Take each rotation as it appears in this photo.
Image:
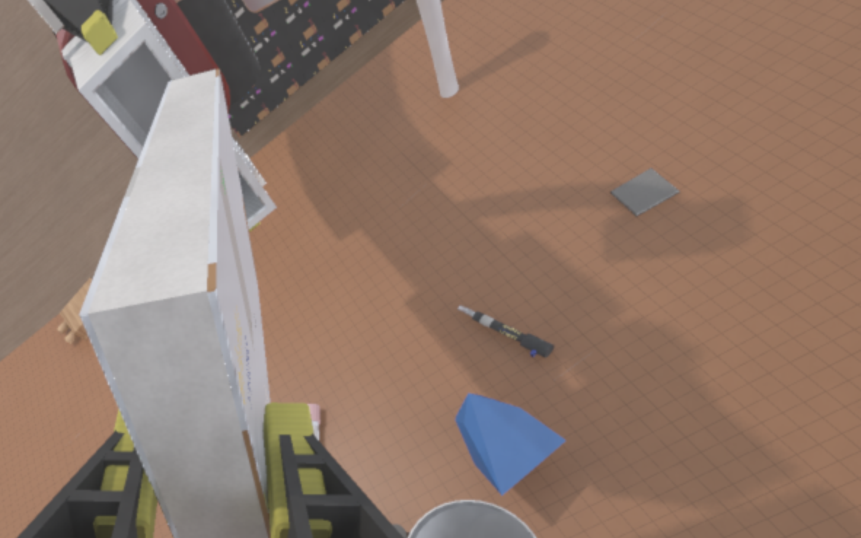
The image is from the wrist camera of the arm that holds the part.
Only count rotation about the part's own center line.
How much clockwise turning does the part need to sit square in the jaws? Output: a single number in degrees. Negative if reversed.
13
